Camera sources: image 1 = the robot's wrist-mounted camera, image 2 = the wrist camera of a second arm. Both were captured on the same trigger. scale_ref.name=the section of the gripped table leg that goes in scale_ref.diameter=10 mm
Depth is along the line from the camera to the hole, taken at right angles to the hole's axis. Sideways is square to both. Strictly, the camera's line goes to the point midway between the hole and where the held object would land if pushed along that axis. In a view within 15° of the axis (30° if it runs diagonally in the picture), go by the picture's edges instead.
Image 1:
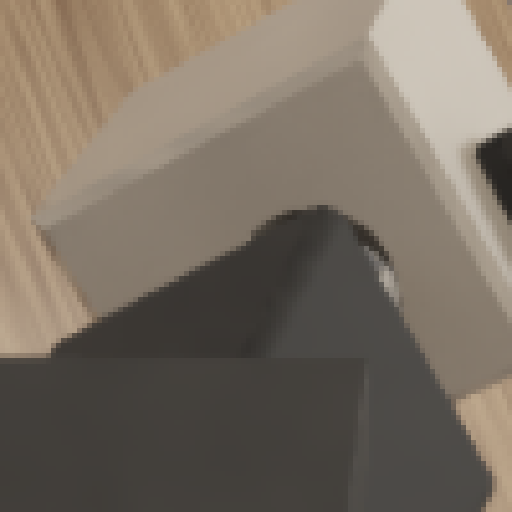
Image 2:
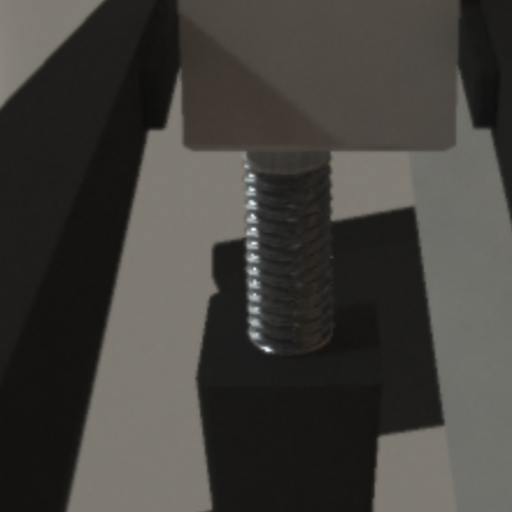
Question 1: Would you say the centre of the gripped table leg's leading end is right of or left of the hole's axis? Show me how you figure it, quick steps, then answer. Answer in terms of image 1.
Tip at (332, 305), hole at (315, 288)
Gap along the axis ≈ 4.1 mm
Pushed straight in, it lands at (340, 286)
Its miss has a component of 22.4 px right
Scale that way ≈ 14.76 px/mm
Offset = 22.4 / 14.76 = 1.5 mm
So: Right
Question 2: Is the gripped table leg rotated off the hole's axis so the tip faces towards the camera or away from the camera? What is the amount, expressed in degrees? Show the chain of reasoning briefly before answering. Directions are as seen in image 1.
If it were straight, the gripped table leg would be seen about 21° from end-on
It's seen about 20° from end-on
Its rear end leans 21 - 20 = 1° towards the camera, so its tip points away from the camera
So: Away, 1 degree
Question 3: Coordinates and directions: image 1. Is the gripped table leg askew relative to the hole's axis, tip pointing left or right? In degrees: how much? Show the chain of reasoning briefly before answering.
Tip at (332, 305)
10 mm back along its center line: (307, 353)
If it were straight, that would be at (310, 357)
The difference has a component of 4.5 px left
At about 15.87 px/mm, that's 4.5 / 15.87 = 0.3 mm
Its rear end leans asin(0.3 / 10) = 2° that way, so its tip points right
So: Right, 2 degrees
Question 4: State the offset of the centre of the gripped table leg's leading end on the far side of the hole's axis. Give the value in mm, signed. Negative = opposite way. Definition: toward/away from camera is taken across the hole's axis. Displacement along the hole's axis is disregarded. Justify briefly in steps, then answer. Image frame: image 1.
Image 1: tip at (332, 305), hole at (315, 288)
Image 2: tip at (286, 152), hole at (301, 115)
Let g be the gap along the axis, d the offset away from image 1's camera, and s the offset to the right in image 1
s ≈ 1.5 mm
In image 1 it looks 0.6 mm out along the axis: 0.35 g + 0.94 d - 0.01 s = 0.6
In image 2 it looks 4.1 mm out along the axis: 0.94 g + 0.21 d + 0.26 s = 4.1
Solving: g = 4.1 mm, d = -0.9 mm
So: -0.9
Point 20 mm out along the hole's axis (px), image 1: (268, 392)
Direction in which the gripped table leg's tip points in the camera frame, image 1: [0.13, -0.41, 0.90]
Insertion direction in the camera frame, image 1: [0.11, -0.43, 0.90]
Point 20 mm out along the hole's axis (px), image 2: (303, 282)
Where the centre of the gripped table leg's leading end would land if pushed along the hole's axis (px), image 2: (286, 117)
